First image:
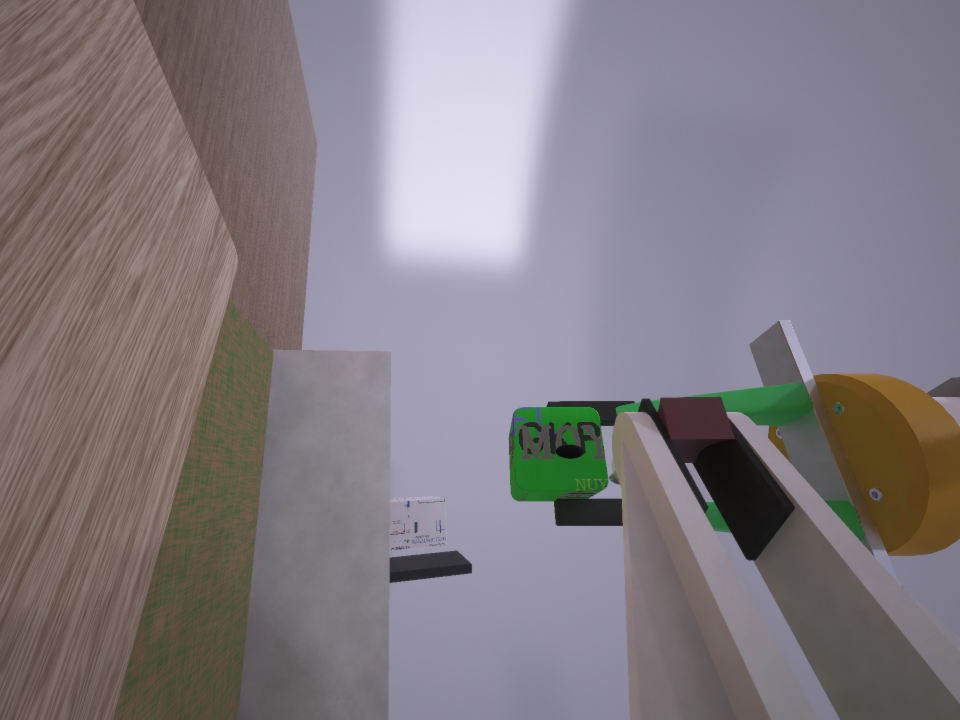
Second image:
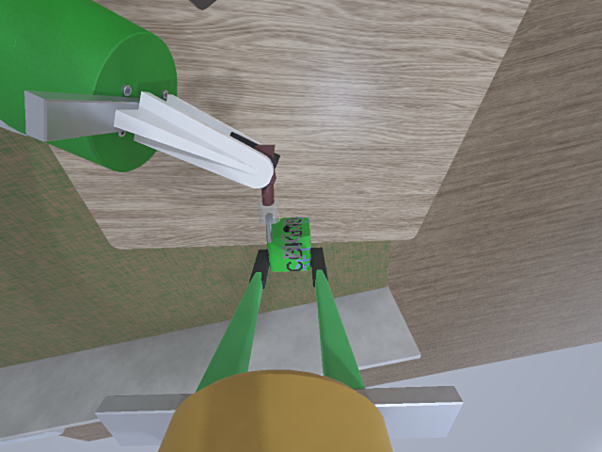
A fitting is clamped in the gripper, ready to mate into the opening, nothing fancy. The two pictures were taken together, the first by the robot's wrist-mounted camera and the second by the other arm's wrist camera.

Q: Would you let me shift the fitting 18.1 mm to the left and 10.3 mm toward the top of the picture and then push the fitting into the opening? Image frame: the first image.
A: No. Swing the fitting's back end 3° toward the bottom of the picture, pivoting on its tip. Then make that move, and push it straight in.
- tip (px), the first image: [622, 478]
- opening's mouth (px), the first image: [569, 451]
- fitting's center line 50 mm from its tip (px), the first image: [676, 434]
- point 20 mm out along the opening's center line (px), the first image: [581, 437]
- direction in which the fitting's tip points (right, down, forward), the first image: [0.04, 0.49, 0.87]
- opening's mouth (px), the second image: [286, 228]
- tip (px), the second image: [270, 239]
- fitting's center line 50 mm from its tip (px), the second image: [266, 166]
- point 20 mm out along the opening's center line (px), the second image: [284, 204]
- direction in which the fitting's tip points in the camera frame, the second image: [-0.01, 0.91, 0.42]
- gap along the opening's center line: 1.4 mm
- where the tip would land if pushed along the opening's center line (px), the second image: [270, 240]
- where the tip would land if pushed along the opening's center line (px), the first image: [621, 479]
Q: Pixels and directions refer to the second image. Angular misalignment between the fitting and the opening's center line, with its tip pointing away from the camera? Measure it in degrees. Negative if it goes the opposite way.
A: -1
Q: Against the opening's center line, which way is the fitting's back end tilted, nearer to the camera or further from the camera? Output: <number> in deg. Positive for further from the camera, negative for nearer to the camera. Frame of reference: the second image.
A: 1
